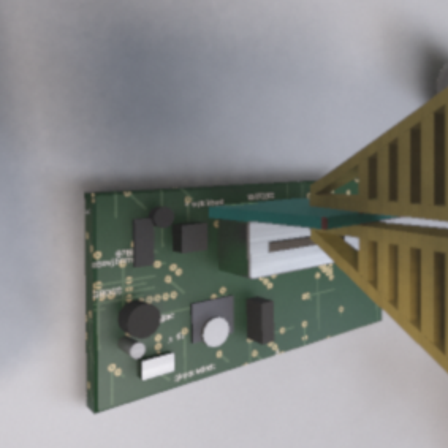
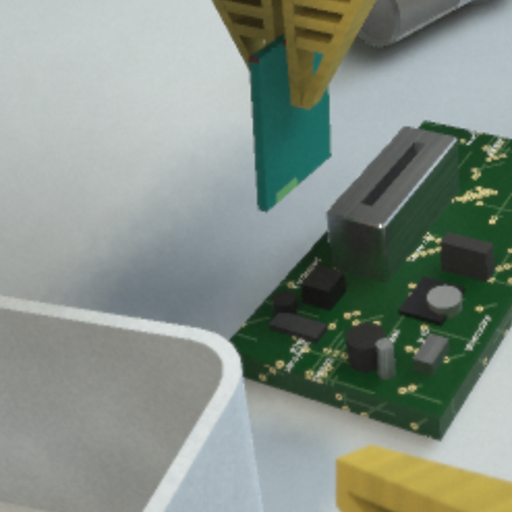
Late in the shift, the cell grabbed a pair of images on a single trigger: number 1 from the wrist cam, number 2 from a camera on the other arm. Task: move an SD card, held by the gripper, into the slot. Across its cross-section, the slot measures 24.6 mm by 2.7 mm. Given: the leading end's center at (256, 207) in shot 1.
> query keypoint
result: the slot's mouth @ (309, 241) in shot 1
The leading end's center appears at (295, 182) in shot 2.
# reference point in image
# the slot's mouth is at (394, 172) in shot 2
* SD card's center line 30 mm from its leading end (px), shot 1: (365, 215)
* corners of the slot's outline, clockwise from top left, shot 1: (268, 241), (345, 230), (345, 240), (268, 253)
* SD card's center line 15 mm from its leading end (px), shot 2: (292, 114)
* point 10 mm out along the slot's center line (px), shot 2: (391, 132)
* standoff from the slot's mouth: 8.1 mm
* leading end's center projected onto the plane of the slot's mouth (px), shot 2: (299, 216)
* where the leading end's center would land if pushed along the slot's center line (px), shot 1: (236, 205)

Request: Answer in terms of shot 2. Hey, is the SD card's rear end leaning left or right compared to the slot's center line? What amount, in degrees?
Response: right, 3°

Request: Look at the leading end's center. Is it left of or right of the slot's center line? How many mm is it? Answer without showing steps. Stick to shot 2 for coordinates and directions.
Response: left, 20.0 mm

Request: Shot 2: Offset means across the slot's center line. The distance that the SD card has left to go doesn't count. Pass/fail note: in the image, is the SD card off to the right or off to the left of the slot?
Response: Off to the left

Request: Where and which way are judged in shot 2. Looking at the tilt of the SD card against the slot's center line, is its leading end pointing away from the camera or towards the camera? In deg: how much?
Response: towards, 4°

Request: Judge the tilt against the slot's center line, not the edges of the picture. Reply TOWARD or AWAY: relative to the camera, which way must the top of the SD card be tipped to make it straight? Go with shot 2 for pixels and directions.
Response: TOWARD

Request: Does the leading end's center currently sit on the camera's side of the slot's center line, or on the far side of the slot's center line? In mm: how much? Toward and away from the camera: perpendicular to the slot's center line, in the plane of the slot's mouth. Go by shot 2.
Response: camera's side, 12.0 mm
